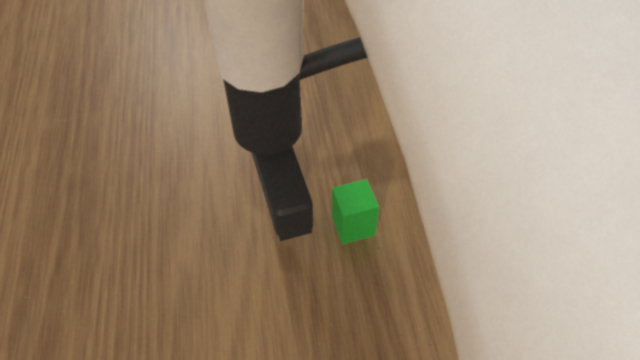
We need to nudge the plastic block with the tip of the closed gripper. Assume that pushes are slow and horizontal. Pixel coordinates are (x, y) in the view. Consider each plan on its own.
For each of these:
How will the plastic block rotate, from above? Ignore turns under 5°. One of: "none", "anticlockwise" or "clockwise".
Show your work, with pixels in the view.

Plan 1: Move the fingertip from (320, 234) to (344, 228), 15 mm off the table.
Center of mass: (354, 212)
Looking along the push, its line passes 9 mm right of the center of mass.
Pushing on the right turns it counterclockwise.
Answer: anticlockwise

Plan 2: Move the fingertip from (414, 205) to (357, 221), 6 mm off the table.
Center of mass: (354, 212)
The line of the push goes through the center of mass.
That leaves almost no lever to turn it.
Answer: none

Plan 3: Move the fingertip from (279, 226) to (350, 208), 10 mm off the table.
Center of mass: (354, 212)
Looking along the push, its line passes 12 mm left of the center of mass.
Pushing on the left turns it clockwise.
Answer: clockwise
